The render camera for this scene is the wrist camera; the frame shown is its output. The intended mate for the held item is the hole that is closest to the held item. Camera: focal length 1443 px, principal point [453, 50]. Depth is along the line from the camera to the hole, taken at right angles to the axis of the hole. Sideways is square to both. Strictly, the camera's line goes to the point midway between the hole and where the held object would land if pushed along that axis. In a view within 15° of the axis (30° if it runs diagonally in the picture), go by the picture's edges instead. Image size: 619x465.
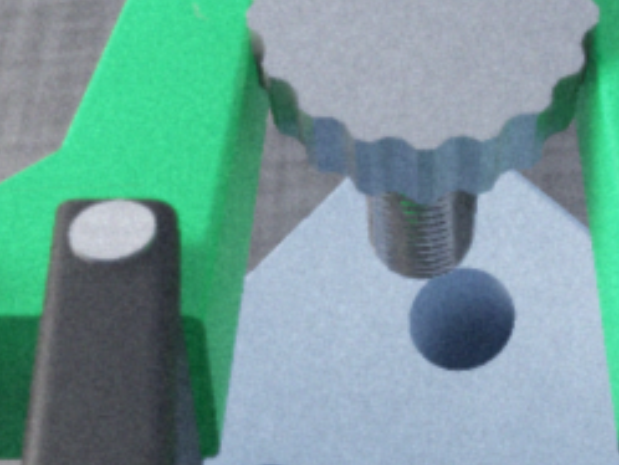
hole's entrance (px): [461, 318]
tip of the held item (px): [421, 232]
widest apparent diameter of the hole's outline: 109 px
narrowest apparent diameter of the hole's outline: 101 px
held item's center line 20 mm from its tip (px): [422, 131]
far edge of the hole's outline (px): [440, 273]
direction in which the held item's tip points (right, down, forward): [-0.02, 0.51, 0.86]
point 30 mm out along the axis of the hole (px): [402, 194]
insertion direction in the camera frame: [0.17, 0.51, 0.85]
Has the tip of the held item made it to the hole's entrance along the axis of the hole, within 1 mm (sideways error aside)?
no
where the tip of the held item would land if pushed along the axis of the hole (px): [455, 304]
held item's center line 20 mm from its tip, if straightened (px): [374, 133]
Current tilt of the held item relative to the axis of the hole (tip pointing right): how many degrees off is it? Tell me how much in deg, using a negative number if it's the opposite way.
-10
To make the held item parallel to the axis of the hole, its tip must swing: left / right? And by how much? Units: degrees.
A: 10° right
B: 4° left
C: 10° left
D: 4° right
A
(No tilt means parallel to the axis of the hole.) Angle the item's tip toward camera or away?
toward
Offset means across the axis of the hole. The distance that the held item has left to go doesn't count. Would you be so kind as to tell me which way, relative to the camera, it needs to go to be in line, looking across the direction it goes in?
Toward the camera
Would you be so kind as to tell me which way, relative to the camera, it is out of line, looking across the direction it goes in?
Away from the camera
